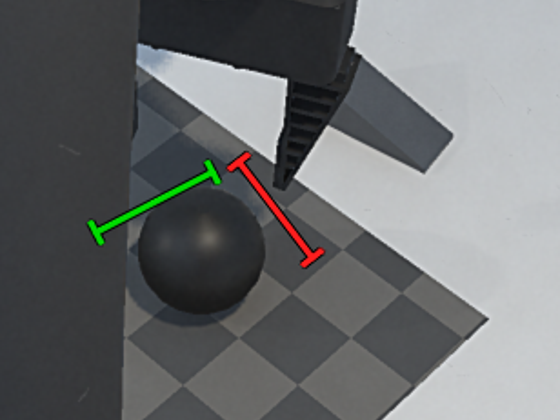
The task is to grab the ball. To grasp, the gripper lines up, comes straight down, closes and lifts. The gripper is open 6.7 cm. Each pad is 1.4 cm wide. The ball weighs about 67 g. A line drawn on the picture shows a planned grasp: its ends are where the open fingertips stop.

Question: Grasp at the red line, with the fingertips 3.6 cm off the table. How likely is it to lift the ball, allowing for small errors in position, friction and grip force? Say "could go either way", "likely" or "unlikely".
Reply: unlikely
